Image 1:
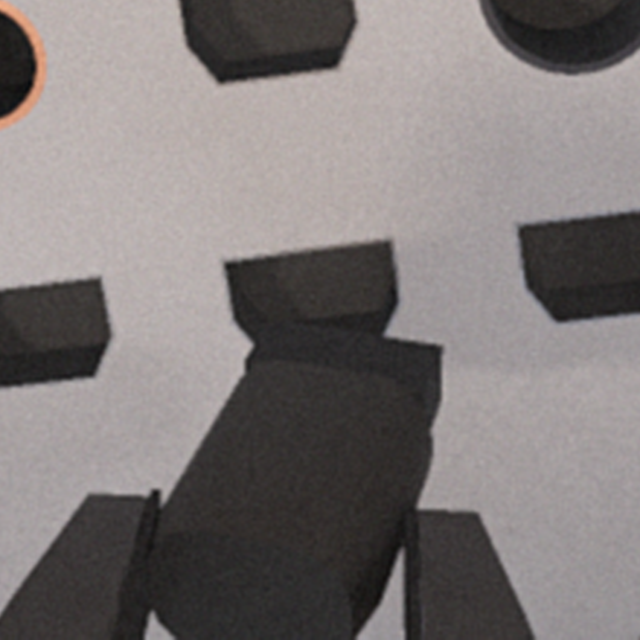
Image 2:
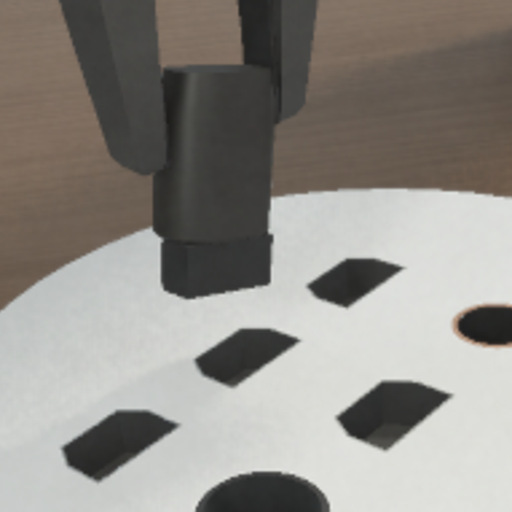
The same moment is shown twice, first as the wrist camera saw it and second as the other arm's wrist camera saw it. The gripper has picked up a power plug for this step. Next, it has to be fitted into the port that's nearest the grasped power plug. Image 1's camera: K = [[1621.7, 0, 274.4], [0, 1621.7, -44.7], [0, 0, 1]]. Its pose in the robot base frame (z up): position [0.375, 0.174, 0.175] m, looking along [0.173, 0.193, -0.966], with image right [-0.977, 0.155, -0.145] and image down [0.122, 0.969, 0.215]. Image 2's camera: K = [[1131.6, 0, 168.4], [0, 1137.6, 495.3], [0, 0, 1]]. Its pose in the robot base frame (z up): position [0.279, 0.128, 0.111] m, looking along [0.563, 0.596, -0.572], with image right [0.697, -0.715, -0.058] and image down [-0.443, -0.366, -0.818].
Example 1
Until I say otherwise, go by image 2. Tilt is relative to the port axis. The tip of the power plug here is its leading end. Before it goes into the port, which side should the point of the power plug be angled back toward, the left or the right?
It should be angled back toward the right.
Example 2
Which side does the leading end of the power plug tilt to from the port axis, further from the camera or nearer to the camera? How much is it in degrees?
nearer, 13°
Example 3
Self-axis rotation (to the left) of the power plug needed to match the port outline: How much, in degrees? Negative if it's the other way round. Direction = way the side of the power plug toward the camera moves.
-10
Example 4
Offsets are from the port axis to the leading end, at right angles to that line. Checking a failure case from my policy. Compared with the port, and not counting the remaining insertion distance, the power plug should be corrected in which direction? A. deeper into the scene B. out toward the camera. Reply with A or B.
A
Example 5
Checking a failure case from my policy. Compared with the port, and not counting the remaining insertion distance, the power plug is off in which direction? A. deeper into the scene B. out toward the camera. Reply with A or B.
B
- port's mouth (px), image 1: (314, 301)
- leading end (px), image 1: (355, 378)
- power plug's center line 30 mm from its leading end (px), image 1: (256, 583)
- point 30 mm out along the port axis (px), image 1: (300, 448)
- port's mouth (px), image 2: (242, 353)
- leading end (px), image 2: (209, 285)
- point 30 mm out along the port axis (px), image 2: (227, 182)
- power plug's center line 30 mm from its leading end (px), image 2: (216, 84)
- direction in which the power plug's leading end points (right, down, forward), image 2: [-0.02, 0.90, 0.43]
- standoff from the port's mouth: 14.0 mm
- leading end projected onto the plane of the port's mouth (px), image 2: (217, 361)
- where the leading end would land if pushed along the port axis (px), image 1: (357, 315)
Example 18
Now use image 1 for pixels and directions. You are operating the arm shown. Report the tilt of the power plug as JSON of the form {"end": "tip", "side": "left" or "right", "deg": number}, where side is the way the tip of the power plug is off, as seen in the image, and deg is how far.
{"end": "tip", "side": "right", "deg": 13}
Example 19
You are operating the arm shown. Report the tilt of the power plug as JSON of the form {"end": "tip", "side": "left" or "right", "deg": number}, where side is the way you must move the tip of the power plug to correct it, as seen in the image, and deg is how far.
{"end": "tip", "side": "left", "deg": 13}
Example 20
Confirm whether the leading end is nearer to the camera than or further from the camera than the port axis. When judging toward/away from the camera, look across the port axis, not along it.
further
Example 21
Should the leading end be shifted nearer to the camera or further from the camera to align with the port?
nearer
